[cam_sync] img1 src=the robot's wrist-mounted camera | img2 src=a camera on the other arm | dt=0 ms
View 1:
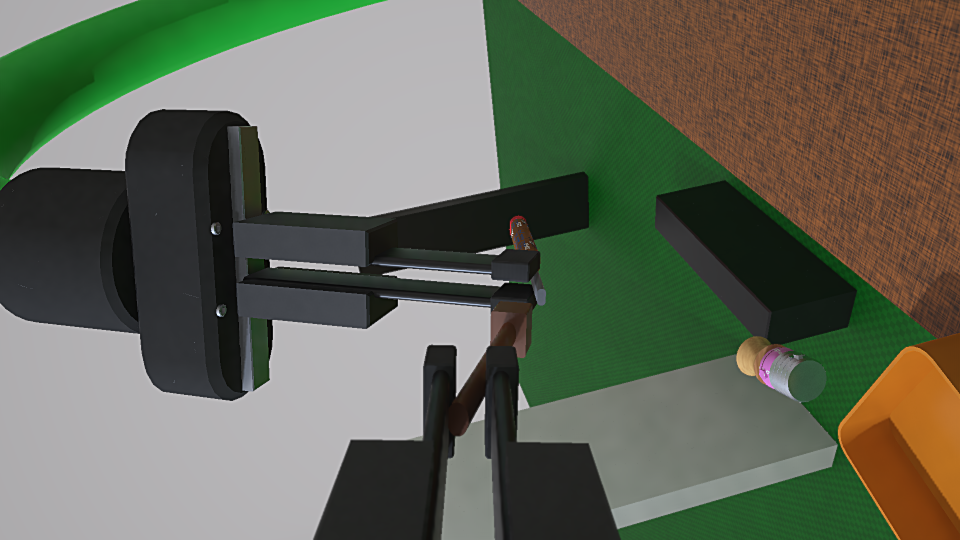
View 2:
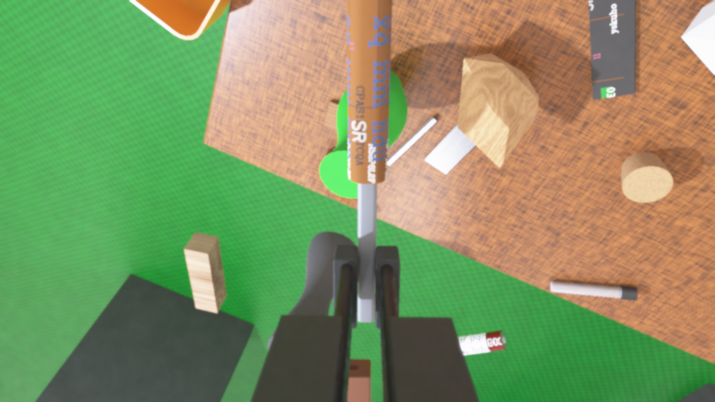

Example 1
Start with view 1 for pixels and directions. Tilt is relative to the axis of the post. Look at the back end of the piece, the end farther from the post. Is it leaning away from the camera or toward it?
Toward it

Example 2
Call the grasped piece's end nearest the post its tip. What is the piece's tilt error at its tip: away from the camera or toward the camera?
The tip is off by 4° away from the camera.
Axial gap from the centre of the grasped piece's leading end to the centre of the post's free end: 14 mm
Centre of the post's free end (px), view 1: [541, 297]

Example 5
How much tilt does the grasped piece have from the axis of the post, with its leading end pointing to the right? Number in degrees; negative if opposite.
12

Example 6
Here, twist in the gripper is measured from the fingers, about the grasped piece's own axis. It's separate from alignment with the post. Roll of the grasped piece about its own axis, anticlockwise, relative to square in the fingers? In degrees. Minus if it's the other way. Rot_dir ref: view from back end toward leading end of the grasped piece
0
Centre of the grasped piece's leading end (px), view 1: [515, 323]
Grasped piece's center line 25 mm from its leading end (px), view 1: [501, 345]

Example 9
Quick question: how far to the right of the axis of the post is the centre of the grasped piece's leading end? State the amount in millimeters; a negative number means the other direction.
-11

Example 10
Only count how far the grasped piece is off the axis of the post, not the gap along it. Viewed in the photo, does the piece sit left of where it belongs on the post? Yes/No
Yes
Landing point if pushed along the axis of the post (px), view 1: [513, 311]
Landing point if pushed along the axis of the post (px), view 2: [350, 338]
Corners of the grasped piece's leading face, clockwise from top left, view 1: [498, 300], [532, 303], [531, 345], [497, 342]
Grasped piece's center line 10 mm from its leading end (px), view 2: [350, 390]
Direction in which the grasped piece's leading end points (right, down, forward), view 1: [0.21, -0.20, 0.96]
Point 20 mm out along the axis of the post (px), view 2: [365, 359]

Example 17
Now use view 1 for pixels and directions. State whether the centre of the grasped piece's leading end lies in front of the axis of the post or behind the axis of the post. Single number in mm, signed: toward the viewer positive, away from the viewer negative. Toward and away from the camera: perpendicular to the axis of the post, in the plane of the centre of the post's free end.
-3
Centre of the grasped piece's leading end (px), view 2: [350, 367]
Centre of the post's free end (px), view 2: [366, 319]
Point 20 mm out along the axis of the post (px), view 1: [546, 312]
